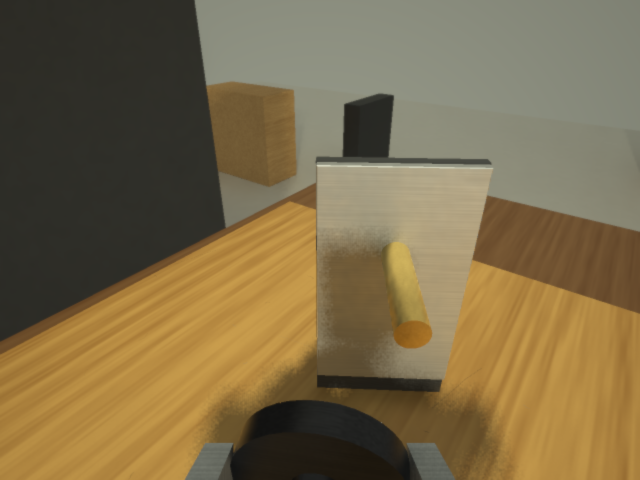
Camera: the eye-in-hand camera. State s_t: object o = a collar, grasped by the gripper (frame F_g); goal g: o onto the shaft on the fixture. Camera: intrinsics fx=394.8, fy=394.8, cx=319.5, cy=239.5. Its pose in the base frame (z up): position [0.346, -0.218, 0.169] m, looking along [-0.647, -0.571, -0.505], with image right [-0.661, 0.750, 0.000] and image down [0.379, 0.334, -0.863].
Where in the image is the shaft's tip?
(412, 334)

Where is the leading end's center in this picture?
(322, 455)

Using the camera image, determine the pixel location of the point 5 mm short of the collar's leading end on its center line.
(319, 474)

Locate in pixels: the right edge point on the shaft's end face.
(432, 333)

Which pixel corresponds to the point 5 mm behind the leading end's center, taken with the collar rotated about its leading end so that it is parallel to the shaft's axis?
(321, 475)

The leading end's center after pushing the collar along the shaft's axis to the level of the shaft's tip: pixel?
(326, 365)

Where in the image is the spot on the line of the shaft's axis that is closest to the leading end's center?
(432, 424)

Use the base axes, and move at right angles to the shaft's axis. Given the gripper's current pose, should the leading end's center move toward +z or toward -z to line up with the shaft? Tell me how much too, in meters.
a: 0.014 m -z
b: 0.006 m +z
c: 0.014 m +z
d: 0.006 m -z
c

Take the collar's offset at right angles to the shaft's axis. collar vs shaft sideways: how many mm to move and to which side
27 mm, right

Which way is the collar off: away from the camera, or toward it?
away

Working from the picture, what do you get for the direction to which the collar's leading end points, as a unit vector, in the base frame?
[-0.84, -0.54, 0.01]

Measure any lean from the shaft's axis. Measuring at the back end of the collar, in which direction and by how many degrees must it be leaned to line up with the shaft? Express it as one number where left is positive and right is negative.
-6°

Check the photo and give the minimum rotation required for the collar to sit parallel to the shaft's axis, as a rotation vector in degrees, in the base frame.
[0, 0, 6]
